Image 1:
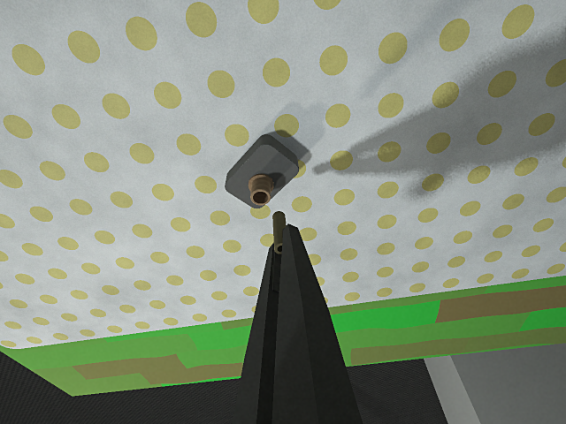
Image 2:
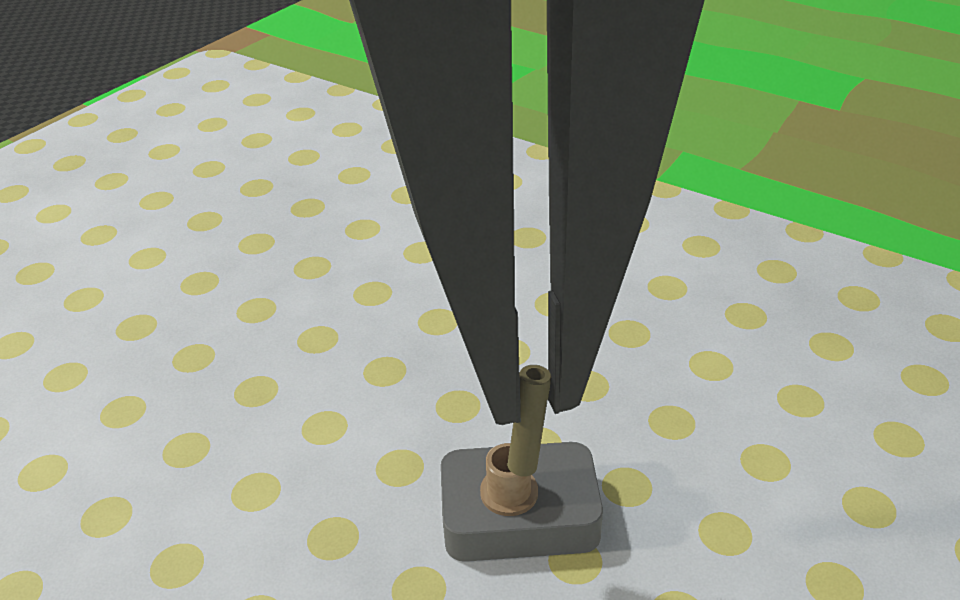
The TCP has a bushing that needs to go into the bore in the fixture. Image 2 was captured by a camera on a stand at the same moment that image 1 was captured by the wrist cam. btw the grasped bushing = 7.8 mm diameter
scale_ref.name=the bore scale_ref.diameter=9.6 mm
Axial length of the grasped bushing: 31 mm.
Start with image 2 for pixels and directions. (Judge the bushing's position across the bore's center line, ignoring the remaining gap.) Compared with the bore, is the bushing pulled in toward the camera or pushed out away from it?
Pulled in

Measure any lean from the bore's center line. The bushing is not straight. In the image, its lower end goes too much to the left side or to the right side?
left

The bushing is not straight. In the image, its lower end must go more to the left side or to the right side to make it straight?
right

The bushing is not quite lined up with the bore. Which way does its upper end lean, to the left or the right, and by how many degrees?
To the right, 6°

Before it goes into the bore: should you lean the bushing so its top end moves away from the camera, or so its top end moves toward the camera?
toward

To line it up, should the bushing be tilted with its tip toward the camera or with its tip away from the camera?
Tilt it 4° with its tip away from the camera.

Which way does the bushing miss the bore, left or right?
right

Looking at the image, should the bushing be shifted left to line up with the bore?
Yes

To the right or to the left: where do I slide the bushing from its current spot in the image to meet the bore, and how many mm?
To the left, 3.8 mm
